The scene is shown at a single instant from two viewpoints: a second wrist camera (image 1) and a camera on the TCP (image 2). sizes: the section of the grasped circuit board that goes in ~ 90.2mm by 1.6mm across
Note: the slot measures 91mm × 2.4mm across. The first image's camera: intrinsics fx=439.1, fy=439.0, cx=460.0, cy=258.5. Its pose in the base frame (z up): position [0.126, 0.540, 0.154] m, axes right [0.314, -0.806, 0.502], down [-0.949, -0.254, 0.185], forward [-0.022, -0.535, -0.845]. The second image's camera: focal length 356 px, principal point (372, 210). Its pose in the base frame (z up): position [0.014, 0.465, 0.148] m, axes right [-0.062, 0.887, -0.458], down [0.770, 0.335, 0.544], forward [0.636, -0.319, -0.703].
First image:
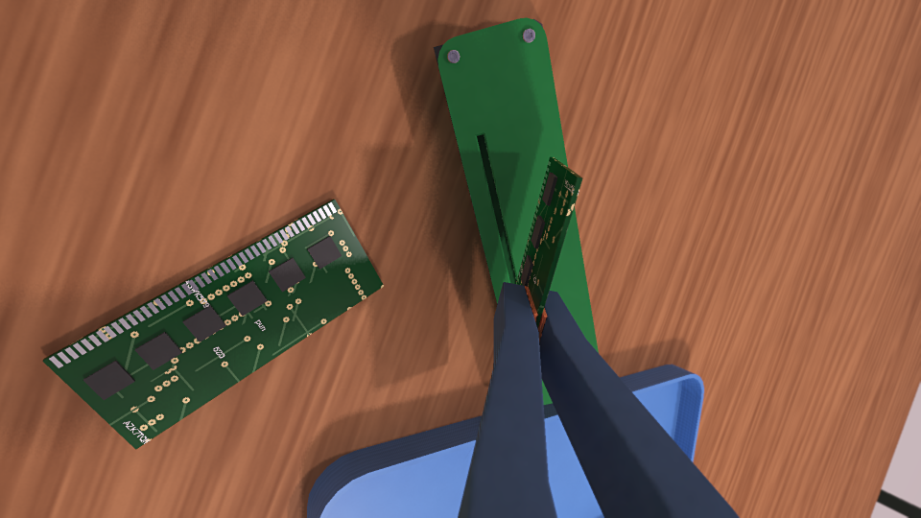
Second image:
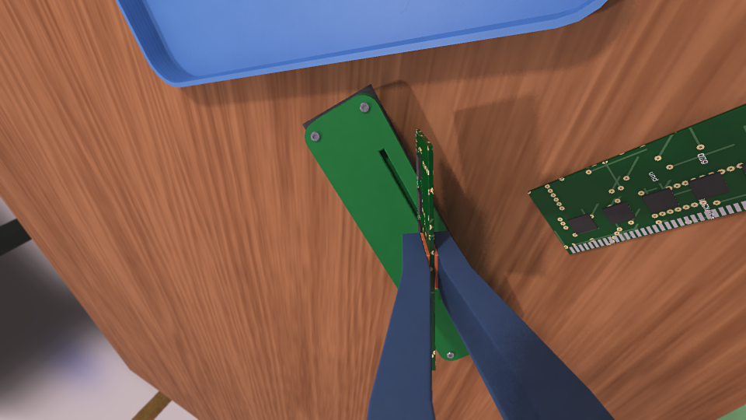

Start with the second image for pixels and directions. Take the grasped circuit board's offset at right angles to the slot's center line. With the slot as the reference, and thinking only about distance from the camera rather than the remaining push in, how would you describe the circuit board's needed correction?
Further from the camera

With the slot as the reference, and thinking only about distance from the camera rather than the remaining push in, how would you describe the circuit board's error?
Closer to the camera than the target

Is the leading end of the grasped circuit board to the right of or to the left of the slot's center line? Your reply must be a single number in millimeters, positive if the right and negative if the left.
-3

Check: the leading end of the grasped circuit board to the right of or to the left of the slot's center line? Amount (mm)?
Left, 3 mm

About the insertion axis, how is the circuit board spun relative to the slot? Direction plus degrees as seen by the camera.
CW 25°

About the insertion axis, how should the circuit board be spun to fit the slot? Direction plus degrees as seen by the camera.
CCW 25°

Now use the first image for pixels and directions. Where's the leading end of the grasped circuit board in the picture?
(518, 280)

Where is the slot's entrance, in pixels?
(507, 256)

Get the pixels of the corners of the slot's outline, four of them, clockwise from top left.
(477, 140), (484, 138), (533, 353), (527, 354)

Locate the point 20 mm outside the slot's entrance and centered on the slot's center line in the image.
(513, 277)

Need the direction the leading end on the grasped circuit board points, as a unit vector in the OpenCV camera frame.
[0.01, -0.36, 0.93]

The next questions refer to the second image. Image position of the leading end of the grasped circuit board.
(419, 230)

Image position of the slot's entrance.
(428, 233)

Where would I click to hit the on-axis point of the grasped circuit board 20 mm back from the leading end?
(425, 250)

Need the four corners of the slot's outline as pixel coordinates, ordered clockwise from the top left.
(380, 154), (385, 152), (468, 300), (464, 302)

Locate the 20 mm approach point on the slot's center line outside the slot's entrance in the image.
(434, 253)

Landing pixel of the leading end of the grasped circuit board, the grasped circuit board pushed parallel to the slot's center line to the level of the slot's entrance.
(418, 223)

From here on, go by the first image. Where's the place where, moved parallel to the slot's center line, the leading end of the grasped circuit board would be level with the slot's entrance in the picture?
(516, 272)

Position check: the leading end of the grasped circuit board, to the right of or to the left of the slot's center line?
Right

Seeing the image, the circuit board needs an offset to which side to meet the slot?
The left

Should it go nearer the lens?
Yes

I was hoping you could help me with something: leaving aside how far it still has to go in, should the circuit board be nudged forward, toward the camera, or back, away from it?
forward
